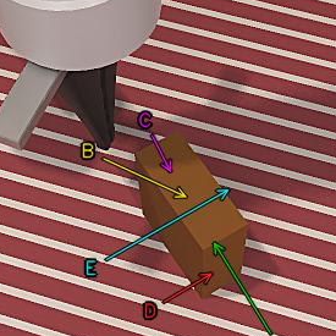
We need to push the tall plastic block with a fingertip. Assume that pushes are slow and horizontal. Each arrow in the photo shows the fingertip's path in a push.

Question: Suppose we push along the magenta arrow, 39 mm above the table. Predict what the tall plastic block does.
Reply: It slides along with almost no turn.
